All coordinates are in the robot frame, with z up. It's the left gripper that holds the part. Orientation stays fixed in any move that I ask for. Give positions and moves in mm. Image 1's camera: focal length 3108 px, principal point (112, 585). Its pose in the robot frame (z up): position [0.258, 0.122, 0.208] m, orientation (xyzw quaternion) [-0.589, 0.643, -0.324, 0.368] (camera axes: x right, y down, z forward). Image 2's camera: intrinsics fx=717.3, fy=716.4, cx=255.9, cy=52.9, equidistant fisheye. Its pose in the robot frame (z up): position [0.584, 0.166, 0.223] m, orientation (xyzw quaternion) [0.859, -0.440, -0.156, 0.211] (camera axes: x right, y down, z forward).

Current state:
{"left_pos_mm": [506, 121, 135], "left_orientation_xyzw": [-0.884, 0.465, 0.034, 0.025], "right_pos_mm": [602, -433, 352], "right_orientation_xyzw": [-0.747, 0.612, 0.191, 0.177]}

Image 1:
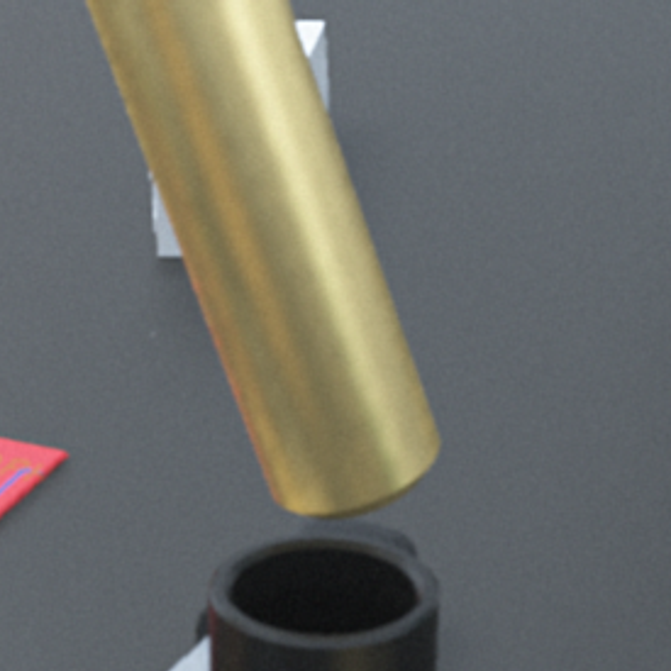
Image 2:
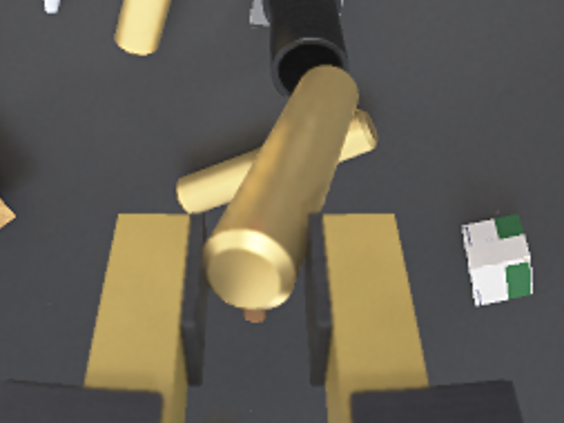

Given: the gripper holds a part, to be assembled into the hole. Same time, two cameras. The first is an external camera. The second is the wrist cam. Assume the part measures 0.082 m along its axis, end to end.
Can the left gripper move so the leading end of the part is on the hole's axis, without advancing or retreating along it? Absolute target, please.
[504, 125, 135]
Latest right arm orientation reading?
[-0.747, 0.612, 0.191, 0.177]
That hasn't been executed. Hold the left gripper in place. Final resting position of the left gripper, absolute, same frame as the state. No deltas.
[506, 121, 135]
